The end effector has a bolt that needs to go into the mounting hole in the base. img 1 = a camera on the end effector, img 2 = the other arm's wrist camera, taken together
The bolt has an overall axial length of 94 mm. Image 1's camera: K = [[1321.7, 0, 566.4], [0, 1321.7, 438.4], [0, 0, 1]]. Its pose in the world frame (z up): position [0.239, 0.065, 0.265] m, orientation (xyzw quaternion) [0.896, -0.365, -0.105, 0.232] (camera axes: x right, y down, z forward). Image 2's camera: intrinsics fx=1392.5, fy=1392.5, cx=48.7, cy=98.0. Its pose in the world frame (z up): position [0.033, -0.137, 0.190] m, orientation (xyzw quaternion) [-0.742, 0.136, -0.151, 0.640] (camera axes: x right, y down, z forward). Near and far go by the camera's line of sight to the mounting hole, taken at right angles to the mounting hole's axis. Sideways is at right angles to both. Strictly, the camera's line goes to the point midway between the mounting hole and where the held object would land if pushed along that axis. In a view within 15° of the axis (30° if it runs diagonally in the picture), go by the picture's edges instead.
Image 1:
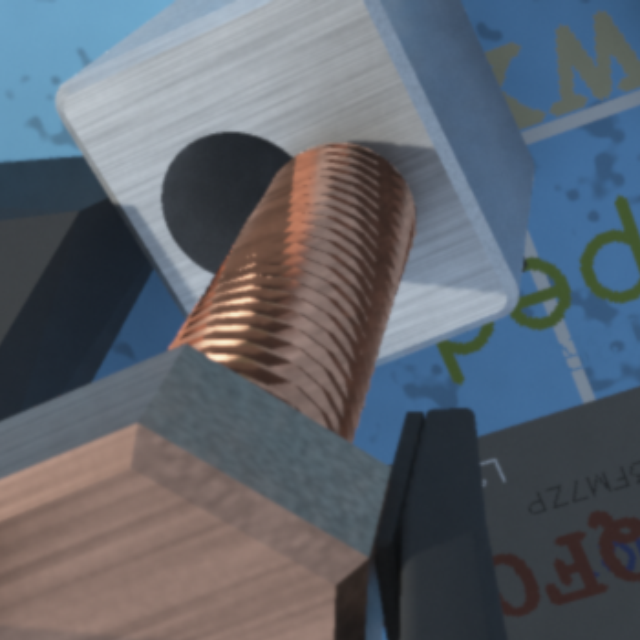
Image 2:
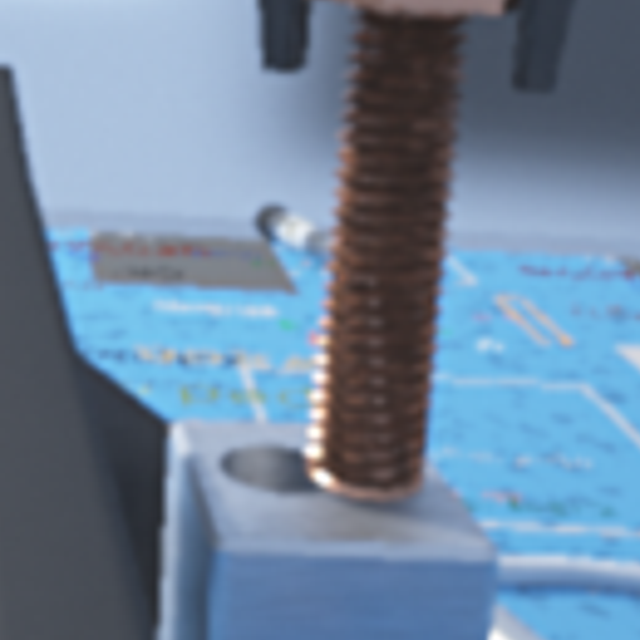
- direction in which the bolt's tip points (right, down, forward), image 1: [0.01, -0.49, 0.87]
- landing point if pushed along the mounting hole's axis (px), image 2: (364, 484)
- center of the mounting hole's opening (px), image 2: (280, 469)
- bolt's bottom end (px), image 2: (364, 477)
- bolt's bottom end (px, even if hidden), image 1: (344, 211)
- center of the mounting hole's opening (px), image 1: (240, 209)
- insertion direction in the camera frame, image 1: [0.02, -0.49, 0.87]

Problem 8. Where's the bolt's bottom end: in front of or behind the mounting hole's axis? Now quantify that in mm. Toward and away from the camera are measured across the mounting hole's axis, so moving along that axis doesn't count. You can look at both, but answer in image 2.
2 mm in front
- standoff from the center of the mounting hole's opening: 1 mm
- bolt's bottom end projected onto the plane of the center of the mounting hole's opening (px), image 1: (346, 208)
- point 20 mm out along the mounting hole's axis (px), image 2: (288, 356)

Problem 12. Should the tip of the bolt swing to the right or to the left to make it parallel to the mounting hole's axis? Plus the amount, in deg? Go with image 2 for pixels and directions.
1° right
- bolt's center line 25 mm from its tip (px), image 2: (378, 333)
